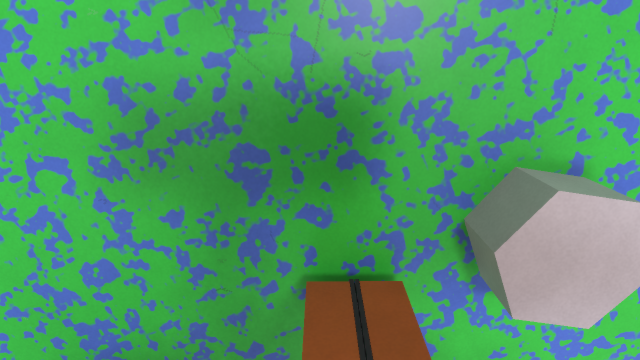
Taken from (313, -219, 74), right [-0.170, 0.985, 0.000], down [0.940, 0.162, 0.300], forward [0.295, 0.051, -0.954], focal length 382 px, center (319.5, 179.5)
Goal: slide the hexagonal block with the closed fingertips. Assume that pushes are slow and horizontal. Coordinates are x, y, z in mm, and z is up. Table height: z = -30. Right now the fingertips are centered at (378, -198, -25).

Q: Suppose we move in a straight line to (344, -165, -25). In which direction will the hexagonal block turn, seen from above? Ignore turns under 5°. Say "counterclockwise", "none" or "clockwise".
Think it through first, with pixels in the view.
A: The push goes from (353, 297) to (493, 211).
In the view, it goes mostly right.
The center of mass is at (550, 244). Projected to the push's height, it's at (539, 235).
The push's line passes above the center of mass.
Pushing right, above the center of mass, turns it clockwise.
Answer: clockwise
